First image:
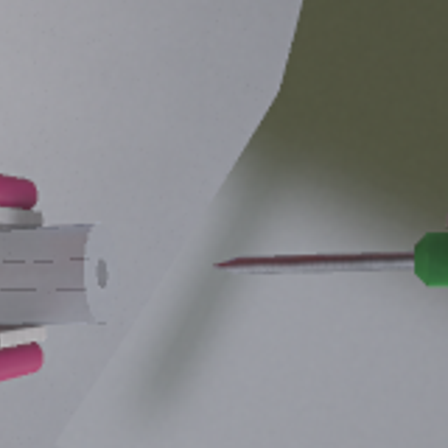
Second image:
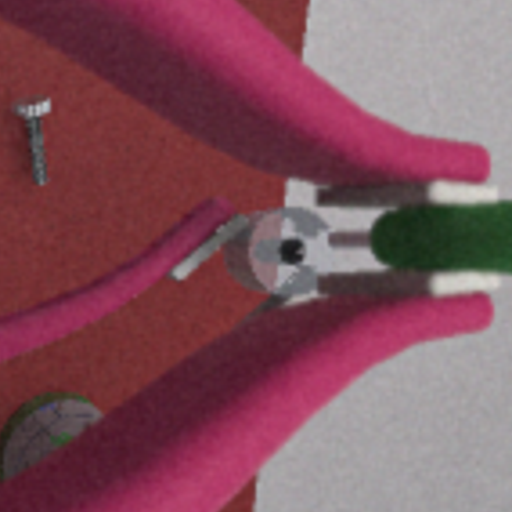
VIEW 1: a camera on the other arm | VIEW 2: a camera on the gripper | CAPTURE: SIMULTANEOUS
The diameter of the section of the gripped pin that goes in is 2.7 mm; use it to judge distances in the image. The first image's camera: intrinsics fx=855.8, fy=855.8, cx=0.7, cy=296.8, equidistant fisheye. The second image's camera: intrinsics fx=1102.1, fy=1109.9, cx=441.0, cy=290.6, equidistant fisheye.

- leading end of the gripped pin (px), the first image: (212, 266)
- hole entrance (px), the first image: (102, 273)
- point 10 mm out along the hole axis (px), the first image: (165, 271)
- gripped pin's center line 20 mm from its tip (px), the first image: (346, 262)
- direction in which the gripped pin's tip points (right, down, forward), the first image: [-0.89, 0.02, 0.45]
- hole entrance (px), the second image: (293, 251)
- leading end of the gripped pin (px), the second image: (328, 240)
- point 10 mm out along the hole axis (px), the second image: (308, 251)
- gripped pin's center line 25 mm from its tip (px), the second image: (379, 239)
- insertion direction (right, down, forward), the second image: [-0.38, -0.04, 0.93]
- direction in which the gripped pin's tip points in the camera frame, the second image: [-0.38, -0.04, 0.93]
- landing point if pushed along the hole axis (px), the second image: (301, 240)
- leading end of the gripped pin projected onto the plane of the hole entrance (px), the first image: (107, 270)
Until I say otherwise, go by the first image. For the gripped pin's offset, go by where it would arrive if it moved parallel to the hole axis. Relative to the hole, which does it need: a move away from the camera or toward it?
toward
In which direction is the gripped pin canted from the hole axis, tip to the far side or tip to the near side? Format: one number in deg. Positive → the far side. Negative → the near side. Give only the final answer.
0
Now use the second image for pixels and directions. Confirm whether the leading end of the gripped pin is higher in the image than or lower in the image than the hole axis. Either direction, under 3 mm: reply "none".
none
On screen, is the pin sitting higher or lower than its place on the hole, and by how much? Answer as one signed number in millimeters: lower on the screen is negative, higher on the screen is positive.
+1.8 mm
